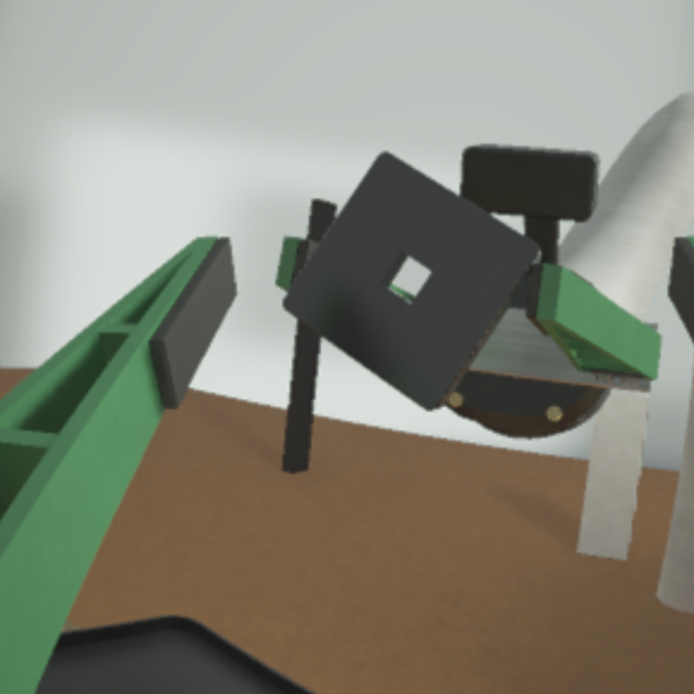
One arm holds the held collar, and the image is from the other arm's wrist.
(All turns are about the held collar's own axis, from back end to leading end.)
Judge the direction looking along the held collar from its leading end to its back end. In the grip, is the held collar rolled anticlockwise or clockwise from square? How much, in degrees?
clockwise, 26 degrees
